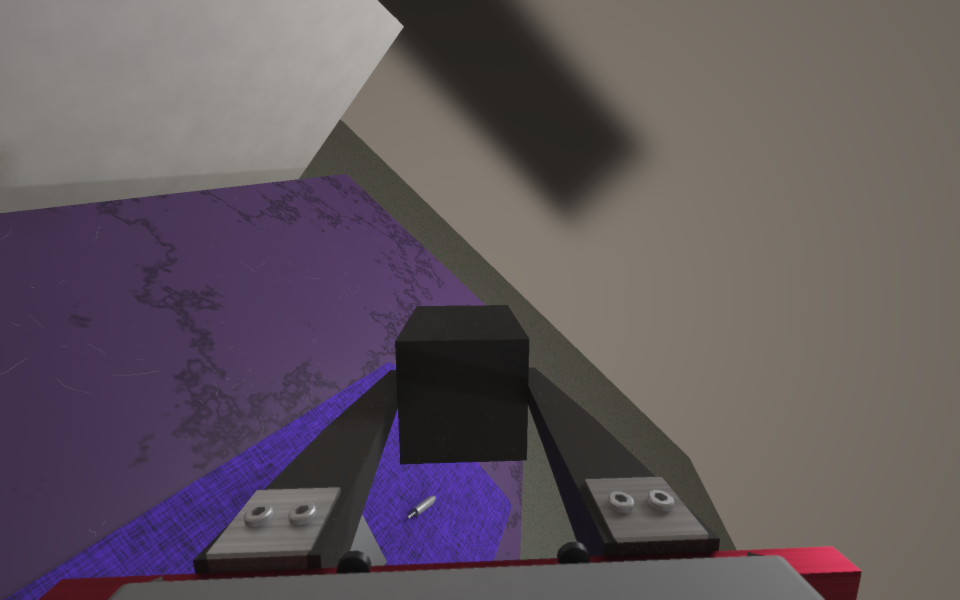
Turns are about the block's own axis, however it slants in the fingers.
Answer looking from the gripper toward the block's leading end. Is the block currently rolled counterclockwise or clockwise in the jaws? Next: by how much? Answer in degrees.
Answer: 0 degrees
